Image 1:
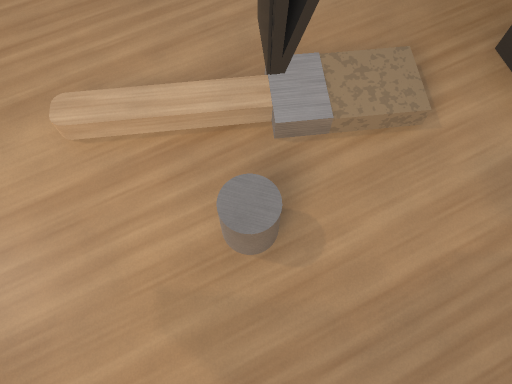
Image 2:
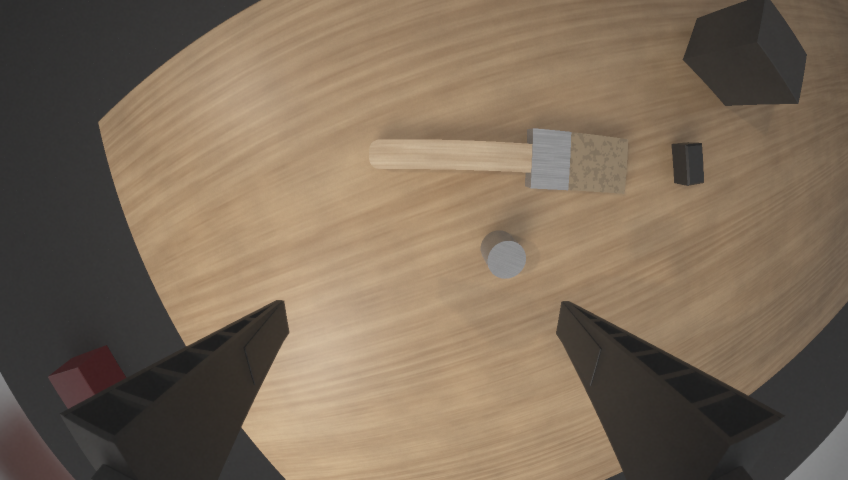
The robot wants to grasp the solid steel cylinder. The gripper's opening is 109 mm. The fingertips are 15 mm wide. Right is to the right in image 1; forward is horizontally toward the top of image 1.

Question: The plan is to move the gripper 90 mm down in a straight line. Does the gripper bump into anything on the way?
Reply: Yes
